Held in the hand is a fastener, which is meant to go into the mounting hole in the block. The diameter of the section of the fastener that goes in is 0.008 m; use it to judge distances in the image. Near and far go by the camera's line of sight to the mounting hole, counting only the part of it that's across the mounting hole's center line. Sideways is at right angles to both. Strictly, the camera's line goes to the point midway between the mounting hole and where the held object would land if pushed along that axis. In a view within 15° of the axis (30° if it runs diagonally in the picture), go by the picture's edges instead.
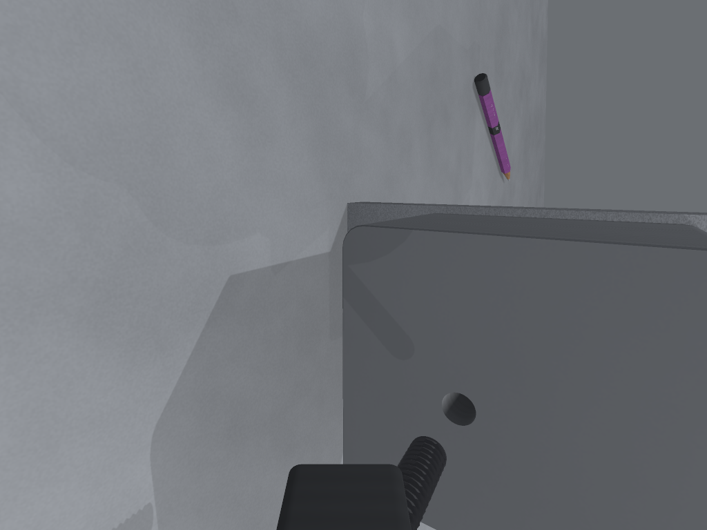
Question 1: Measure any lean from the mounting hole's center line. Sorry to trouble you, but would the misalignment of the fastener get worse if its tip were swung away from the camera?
Yes

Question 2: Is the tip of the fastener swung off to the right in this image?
No.

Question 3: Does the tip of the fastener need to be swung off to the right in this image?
Yes.
